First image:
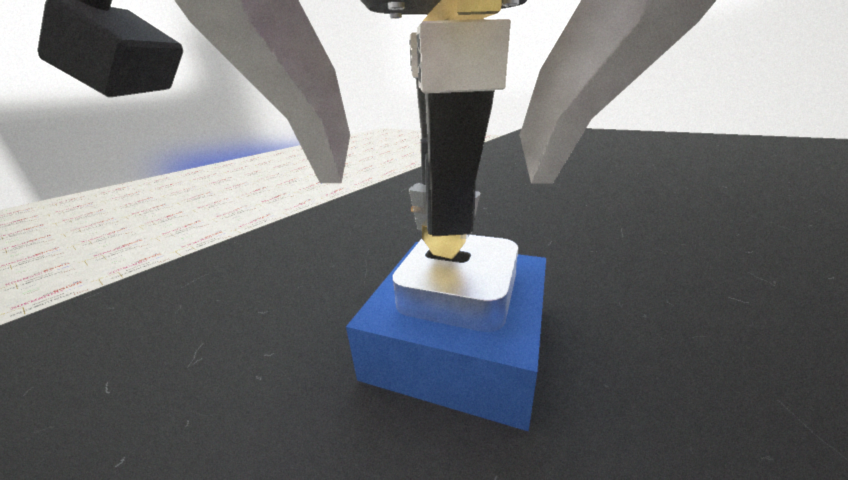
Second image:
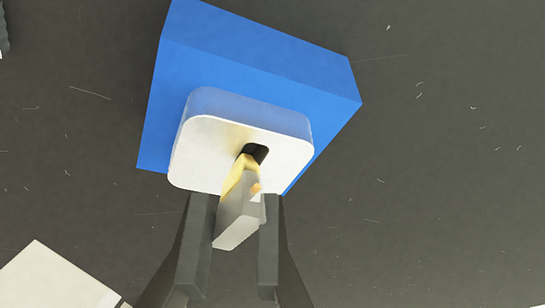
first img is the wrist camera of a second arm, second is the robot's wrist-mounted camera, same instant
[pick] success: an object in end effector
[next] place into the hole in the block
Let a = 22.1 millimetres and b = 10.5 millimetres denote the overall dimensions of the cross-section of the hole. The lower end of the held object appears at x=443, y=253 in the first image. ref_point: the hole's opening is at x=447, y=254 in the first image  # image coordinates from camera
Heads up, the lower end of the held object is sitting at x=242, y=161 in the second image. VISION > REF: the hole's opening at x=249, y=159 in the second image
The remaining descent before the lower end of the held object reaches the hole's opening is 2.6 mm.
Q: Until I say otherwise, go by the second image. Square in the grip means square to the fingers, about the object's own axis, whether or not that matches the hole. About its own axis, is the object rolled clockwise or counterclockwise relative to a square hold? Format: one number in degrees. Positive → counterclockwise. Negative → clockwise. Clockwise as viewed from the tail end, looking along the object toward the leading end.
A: -30
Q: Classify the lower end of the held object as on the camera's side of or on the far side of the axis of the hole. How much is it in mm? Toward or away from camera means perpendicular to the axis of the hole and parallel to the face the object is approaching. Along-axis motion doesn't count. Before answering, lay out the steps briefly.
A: The second image: leading end at x=242, y=161, hole at x=249, y=159
The first image: leading end at x=443, y=253, hole at x=447, y=254
Let g be the gap along the axis, d the offset away from the second image's camera, and s the offset to the right in the second image
s ≈ -3.2 mm
In the second image it looks 0.7 mm out along the axis: 0.79 g + 0.61 d + 0.01 s = 0.7
In the first image it looks -2.0 mm across the axis (right is positive): 1.0 d - 0.04 s = -2.0
Solving: g = 2.6 mm, d = -2.1 mm
Answer: Camera's side, 2.1 mm
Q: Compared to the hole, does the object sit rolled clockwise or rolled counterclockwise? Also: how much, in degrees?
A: Clockwise, 6°
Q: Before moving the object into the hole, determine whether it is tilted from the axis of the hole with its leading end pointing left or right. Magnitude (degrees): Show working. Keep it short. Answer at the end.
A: Leading end at x=242, y=161
30 mm back along its center line: x=236, y=224
If it were straight, that would be at x=241, y=224
The difference has a component of 4.8 px left
At about 2.65 px/mm, that's 4.8 / 2.65 = 1.8 mm
Its tail end leans asin(1.8 / 30) = 3° that way, so its leading end points right
Answer: Right, 3°
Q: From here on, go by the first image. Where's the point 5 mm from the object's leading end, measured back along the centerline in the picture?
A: x=443, y=245
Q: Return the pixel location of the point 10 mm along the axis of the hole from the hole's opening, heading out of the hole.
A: x=447, y=237
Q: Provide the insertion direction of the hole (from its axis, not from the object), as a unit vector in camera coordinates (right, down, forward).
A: [0.05, 0.89, 0.45]
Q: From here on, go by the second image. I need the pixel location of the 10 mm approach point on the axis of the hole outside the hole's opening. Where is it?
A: x=249, y=178
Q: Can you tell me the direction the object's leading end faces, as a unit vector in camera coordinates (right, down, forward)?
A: [0.02, -0.79, 0.62]
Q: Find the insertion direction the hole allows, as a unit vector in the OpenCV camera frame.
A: [-0.05, -0.78, 0.63]
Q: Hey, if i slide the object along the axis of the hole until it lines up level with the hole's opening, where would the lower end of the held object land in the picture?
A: x=242, y=156
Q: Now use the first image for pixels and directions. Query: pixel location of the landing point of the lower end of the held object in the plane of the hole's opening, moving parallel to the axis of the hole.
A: x=444, y=258
